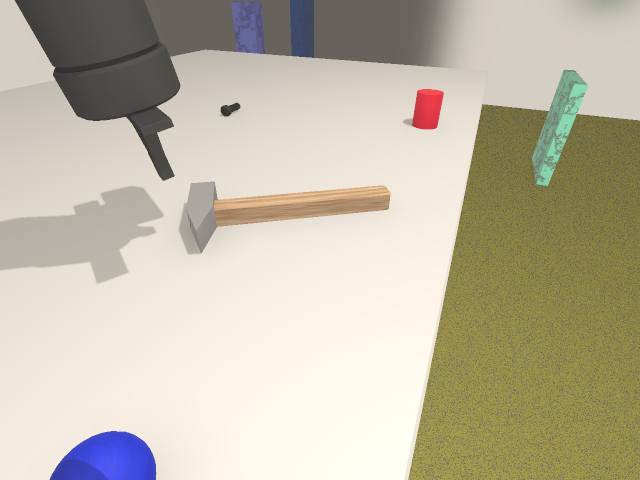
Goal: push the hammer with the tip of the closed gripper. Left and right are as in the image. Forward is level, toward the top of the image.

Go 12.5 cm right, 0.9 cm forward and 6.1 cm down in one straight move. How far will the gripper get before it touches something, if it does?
About 12.7 cm
